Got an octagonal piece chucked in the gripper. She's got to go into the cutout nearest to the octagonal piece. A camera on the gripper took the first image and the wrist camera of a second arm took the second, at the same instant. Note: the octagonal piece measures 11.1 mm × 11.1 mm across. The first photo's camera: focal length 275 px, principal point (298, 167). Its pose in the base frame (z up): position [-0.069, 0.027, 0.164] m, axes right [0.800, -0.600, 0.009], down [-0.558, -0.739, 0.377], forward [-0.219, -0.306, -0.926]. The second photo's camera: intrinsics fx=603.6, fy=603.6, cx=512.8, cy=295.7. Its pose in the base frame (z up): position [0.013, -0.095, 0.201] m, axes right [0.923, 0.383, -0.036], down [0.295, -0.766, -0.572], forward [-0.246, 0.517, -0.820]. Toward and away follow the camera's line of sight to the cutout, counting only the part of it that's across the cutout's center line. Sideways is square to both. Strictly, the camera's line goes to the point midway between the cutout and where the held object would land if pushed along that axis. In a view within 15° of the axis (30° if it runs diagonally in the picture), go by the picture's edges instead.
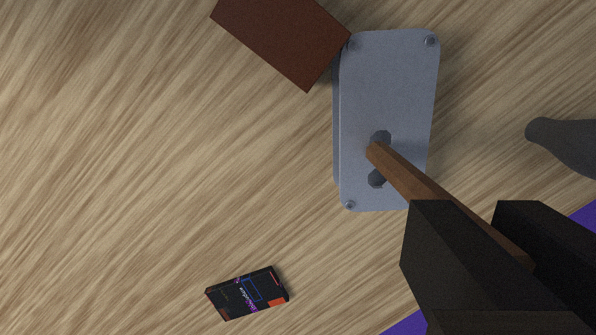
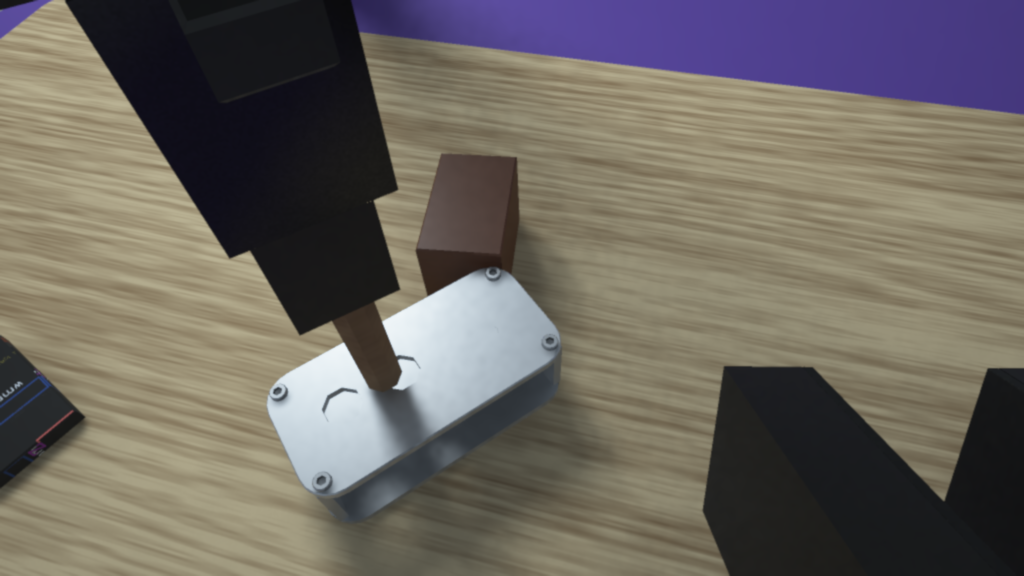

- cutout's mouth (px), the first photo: (381, 141)
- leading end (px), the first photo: (376, 151)
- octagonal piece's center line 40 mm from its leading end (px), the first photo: (416, 188)
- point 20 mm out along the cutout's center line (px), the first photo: (394, 155)
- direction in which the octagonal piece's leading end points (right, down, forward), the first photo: [-0.10, -0.38, 0.92]
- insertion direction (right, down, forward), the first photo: [-0.01, -0.38, 0.93]
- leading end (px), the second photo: (382, 374)
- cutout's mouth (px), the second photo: (400, 371)
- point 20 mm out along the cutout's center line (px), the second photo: (387, 339)
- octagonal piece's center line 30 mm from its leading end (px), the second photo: (361, 329)
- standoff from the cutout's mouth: 0.7 mm
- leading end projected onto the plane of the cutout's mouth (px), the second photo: (383, 375)
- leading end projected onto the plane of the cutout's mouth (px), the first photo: (376, 151)

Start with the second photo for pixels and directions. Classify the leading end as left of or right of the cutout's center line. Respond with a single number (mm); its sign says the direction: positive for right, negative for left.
-5.2

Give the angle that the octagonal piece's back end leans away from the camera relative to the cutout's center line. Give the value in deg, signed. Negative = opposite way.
-5

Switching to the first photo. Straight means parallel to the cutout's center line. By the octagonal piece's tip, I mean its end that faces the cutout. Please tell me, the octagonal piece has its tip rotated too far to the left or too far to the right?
Too far to the left.

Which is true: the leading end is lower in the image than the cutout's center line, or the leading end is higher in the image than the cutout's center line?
lower

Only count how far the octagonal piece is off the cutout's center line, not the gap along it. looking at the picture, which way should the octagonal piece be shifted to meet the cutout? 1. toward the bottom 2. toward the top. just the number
2
